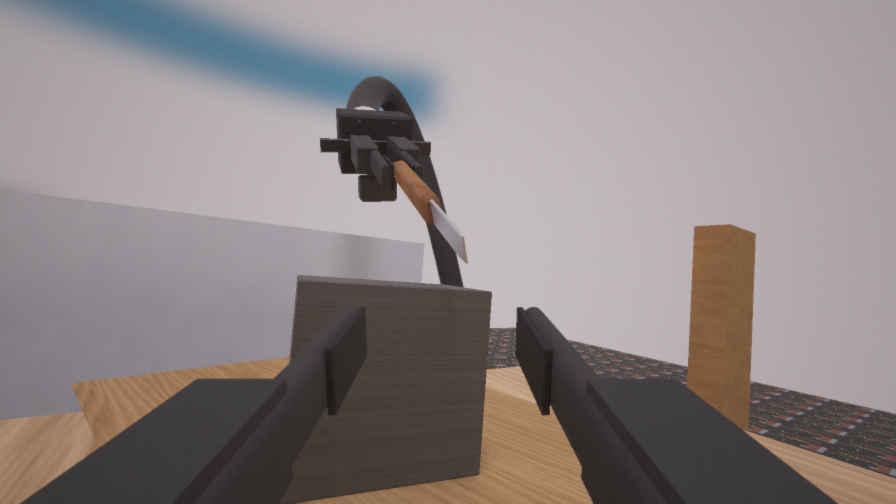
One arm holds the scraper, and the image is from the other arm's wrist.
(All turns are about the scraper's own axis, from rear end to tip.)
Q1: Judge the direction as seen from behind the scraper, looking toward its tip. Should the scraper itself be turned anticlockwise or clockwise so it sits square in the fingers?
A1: Anticlockwise
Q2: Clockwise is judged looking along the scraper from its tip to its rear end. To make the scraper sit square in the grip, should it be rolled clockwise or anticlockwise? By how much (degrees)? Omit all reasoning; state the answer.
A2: Clockwise, 15°
